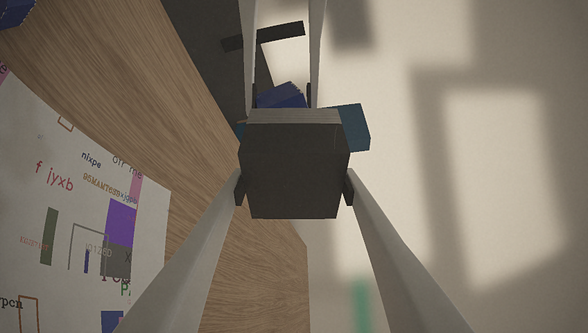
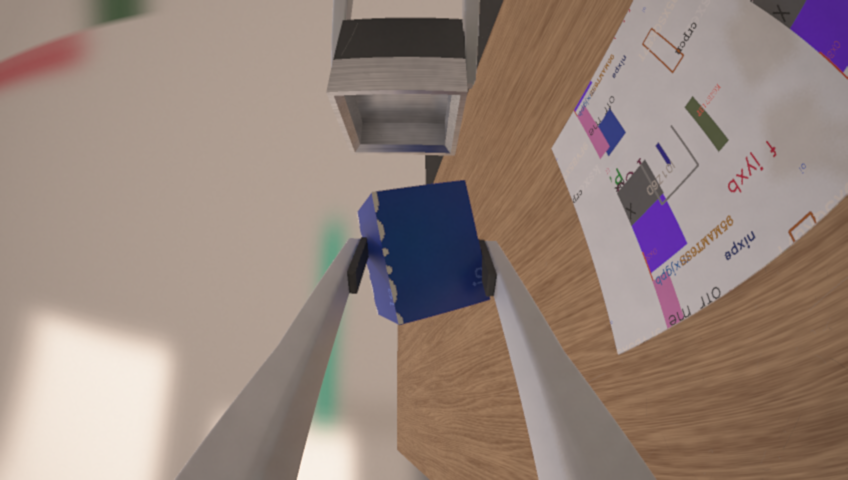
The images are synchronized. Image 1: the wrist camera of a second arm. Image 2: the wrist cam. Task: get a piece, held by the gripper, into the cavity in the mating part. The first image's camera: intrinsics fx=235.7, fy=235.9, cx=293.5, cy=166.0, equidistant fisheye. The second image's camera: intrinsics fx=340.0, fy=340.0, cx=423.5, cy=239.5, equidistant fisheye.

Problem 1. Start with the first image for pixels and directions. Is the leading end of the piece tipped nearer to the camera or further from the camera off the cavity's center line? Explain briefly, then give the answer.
Leading end at (288, 121)
30 mm back along its center line: (279, 105)
If it were straight, that would be at (289, 97)
The difference has a component of 7.4 px further from the camera
At about 1.37 px/mm, that's 7.4 / 1.37 = 5.4 mm
Its back end leans asin(5.4 / 30) = 10° that way, so its leading end points nearer to the camera
So: nearer
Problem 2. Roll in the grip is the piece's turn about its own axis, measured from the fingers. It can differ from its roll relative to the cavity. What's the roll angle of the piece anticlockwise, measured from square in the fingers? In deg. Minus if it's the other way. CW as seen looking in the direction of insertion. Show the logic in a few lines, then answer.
Across its leading end, its midline runs from (267, 130) to (310, 113)
Square in the fingers, that would run from (265, 123) to (311, 120)
So it's rolled about 19° clockwise
So: -19
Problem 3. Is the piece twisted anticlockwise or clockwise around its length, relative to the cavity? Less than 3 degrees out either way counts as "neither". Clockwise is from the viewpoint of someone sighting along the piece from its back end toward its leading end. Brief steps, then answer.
Across its leading end, its midline runs from (267, 130) to (310, 113)
Matched to the cavity, that would run from (265, 124) to (311, 119)
So it's rolled about 18° clockwise
So: clockwise
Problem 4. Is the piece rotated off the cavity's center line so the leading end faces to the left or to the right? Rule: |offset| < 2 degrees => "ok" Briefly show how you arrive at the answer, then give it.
Leading end at (288, 121)
30 mm back along its center line: (279, 105)
If it were straight, that would be at (289, 97)
The difference has a component of 10.2 px to the left
At about 1.56 px/mm, that's 10.2 / 1.56 = 6.5 mm
Its back end leans asin(6.5 / 30) = 13° that way, so its leading end points to the right
So: right
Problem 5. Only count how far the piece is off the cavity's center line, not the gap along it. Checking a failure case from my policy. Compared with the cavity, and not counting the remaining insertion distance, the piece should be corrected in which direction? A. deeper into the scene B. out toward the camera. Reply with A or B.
B
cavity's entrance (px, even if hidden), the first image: (293, 142)
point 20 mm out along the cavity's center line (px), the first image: (293, 119)
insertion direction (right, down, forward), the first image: [0.00, 0.68, -0.73]
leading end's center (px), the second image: (406, 196)
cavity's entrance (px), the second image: (399, 127)
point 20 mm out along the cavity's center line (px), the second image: (396, 189)
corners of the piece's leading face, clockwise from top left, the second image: (371, 191), (465, 179), (431, 200), (356, 211)
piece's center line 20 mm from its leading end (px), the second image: (421, 267)
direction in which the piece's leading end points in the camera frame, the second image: [-0.20, -0.98, 0.04]
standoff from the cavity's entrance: 21.3 mm
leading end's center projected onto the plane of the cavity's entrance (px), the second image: (409, 130)
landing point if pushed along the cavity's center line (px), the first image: (288, 146)
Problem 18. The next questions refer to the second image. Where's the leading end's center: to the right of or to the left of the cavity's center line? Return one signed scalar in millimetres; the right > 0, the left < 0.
2.9
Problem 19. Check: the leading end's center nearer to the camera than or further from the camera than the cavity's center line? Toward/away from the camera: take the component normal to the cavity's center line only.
further
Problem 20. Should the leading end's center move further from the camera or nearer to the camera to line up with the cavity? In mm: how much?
1.9 mm nearer
